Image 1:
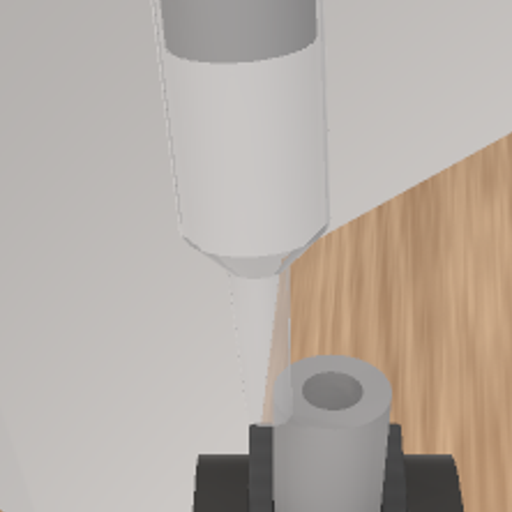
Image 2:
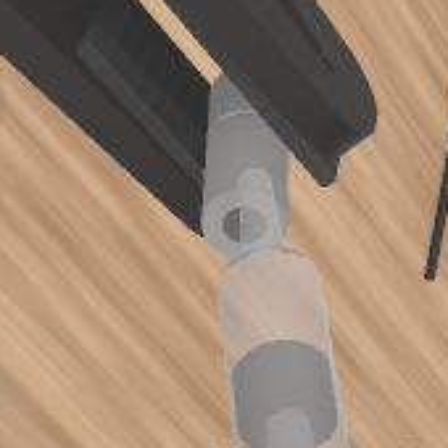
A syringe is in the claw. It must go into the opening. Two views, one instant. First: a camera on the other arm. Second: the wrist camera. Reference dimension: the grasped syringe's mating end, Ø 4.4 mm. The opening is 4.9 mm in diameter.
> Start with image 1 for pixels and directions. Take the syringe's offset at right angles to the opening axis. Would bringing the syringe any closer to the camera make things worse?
Yes
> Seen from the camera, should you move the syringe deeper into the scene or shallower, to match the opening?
Deeper
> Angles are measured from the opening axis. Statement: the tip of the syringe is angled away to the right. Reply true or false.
true
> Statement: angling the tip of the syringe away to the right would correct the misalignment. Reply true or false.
false
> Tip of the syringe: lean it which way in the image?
Left
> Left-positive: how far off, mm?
5 mm
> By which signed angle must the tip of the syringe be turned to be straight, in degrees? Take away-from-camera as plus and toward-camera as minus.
+6°
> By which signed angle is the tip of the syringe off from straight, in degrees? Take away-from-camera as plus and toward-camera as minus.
-6°
